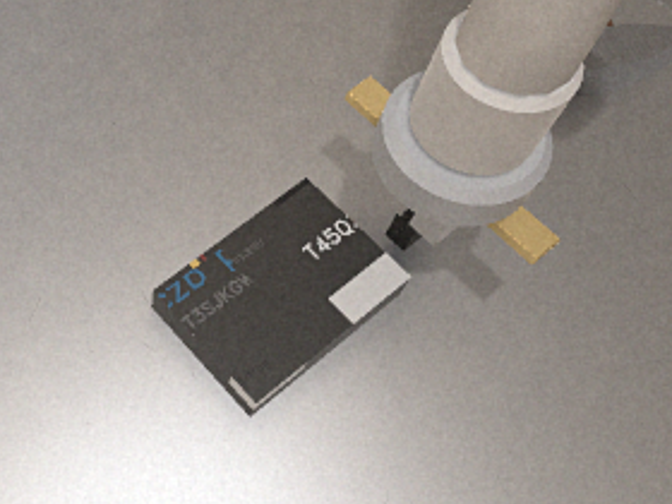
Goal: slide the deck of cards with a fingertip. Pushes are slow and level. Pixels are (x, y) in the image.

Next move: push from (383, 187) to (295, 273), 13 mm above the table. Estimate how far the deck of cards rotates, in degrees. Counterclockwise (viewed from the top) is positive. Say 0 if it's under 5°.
0
